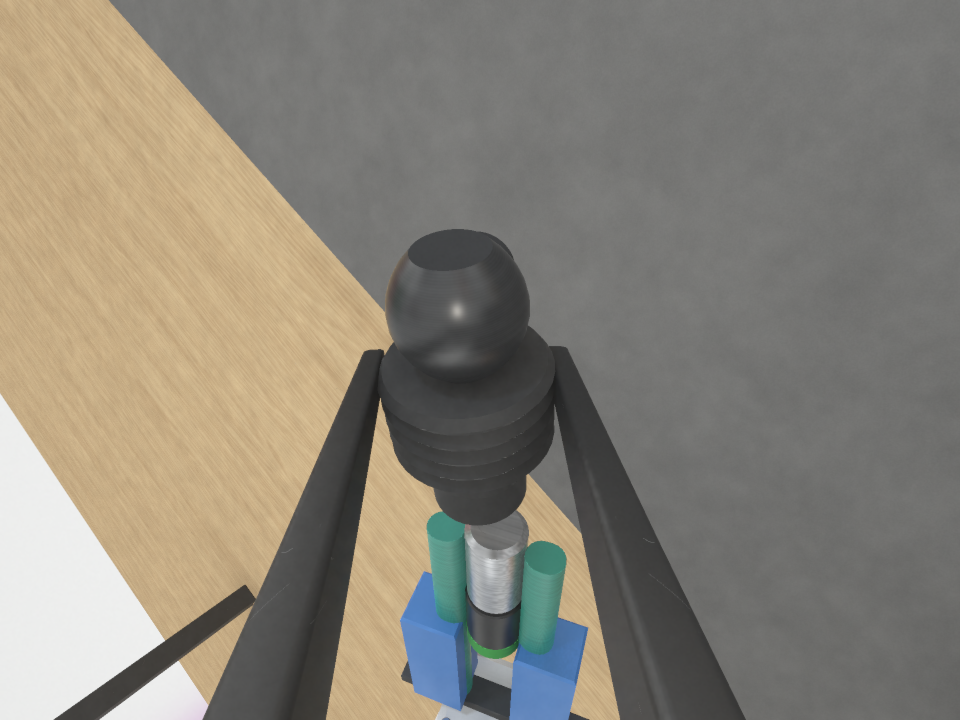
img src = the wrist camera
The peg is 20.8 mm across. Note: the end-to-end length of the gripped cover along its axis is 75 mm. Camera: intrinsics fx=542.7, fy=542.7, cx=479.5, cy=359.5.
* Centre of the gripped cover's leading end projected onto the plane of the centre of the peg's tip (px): (481, 538)
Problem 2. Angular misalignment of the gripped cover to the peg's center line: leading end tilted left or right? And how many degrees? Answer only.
Right, 4°
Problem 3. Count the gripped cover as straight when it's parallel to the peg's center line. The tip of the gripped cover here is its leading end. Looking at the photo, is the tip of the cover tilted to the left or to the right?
To the right.
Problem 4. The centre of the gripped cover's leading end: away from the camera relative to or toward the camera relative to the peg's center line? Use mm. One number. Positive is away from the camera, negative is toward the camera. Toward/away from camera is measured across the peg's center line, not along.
-4
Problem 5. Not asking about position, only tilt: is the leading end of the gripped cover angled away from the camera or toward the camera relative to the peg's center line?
Away
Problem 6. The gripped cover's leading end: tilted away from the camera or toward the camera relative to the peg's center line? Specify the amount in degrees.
Away, 2°
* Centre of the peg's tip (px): (496, 526)
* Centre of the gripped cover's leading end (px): (480, 485)
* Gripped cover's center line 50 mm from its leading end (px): (463, 349)
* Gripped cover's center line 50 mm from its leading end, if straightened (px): (478, 343)
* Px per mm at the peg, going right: 3.1
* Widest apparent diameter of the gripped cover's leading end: 92 px
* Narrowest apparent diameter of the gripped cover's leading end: 75 px
